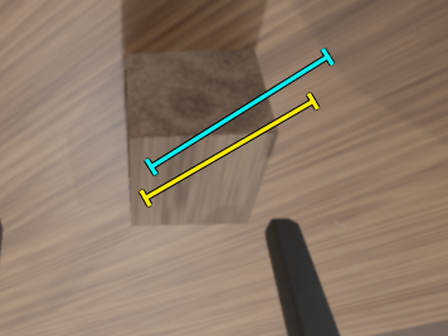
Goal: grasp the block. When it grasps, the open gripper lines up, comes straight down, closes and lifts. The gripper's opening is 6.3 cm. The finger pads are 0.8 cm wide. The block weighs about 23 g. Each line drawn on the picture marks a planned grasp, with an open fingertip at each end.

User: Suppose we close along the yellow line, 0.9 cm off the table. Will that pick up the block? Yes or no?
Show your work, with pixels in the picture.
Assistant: Open fingertips: (145, 198) and (313, 101)
Way in: clear.
The fingers overlap it by 1.9 cm from their tips.
They meet a corner or a slope.
That's too steep for friction to hold.
Answer: No
